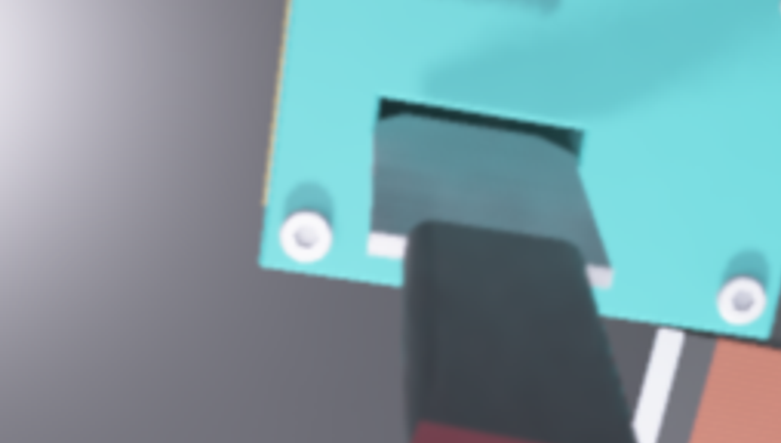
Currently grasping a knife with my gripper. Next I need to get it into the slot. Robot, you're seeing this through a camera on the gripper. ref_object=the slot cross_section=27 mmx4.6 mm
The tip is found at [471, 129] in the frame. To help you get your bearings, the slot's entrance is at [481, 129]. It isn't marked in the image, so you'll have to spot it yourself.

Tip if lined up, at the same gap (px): [484, 143]
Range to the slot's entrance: 23.6 cm
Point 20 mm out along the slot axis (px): [489, 168]
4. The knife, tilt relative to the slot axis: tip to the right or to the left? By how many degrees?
0 deg
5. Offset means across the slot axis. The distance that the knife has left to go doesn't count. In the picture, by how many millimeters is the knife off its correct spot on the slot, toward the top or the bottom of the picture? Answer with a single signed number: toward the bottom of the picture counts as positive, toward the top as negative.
-1.8 mm
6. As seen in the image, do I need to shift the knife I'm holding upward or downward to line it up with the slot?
downward
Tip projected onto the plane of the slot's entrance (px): [468, 116]
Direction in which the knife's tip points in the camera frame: [-0.15, -0.40, 0.90]
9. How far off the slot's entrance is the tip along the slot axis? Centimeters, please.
Hard to tell from nearly end-on: about 0.00 to 1.80 cm. A side view would settle it.
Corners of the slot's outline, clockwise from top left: [379, 95], [585, 129], [579, 163], [374, 130]
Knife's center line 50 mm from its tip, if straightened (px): [494, 245]
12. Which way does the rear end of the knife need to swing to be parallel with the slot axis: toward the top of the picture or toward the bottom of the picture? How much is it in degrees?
Up, 1 deg
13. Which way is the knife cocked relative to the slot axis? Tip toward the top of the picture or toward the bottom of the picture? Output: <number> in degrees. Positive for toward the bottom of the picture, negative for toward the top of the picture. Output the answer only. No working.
-1
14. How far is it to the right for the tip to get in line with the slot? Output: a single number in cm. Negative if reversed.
0.16
